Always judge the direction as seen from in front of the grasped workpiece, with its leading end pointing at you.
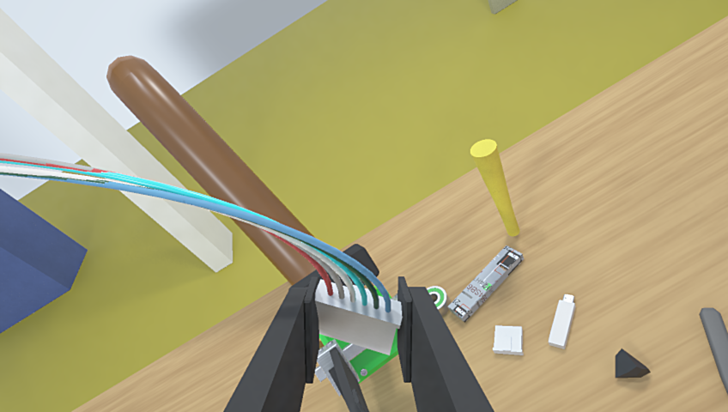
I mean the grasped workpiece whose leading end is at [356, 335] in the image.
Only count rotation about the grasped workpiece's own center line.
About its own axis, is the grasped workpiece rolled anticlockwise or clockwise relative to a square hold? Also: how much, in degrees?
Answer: anticlockwise, 17 deg
